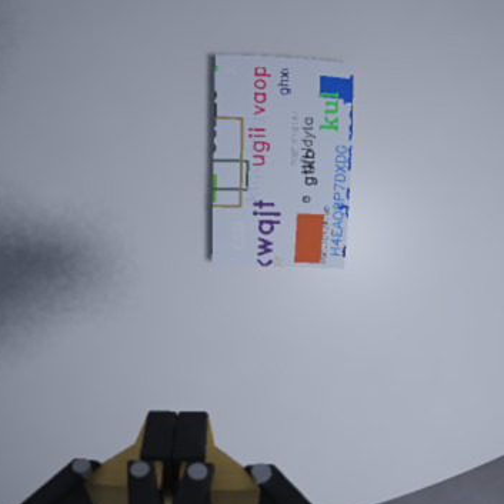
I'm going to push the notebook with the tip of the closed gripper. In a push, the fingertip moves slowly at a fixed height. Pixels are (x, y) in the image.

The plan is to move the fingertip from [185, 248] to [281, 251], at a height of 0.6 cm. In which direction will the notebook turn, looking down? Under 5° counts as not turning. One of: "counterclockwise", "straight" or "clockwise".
counterclockwise
